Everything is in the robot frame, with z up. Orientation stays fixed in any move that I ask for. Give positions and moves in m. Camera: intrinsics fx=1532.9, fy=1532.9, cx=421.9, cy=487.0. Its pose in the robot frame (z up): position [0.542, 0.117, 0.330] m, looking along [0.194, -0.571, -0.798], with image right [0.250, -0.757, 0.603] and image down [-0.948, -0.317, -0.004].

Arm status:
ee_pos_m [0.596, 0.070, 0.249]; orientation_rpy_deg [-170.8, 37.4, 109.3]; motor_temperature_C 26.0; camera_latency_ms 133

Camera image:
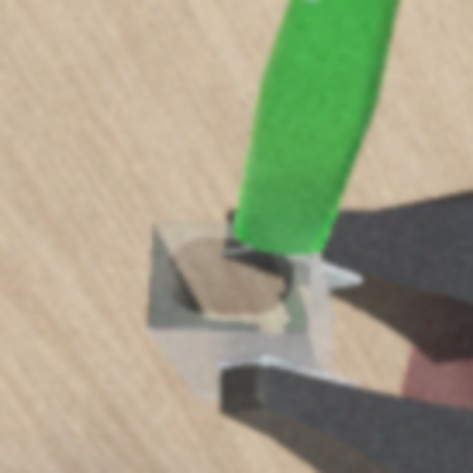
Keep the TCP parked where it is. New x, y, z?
[0.596, 0.070, 0.249]
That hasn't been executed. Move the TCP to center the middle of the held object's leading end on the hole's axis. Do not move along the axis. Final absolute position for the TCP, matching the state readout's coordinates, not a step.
[0.594, 0.075, 0.245]
